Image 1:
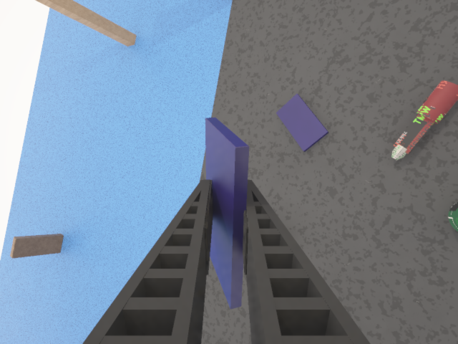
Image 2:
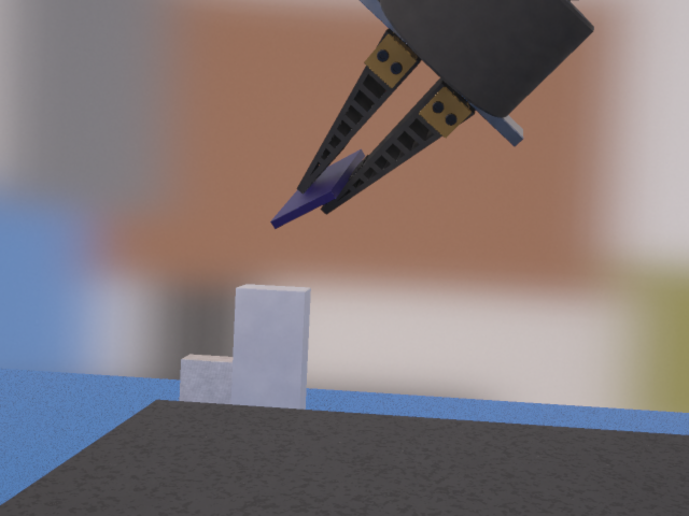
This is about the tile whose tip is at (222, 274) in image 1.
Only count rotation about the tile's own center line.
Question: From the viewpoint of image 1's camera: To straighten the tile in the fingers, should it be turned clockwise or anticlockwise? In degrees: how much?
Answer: clockwise, 18.2°
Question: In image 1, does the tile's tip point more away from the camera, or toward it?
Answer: away
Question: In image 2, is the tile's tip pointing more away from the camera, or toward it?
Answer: toward
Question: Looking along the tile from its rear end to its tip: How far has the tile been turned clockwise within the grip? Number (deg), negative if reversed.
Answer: -18.2
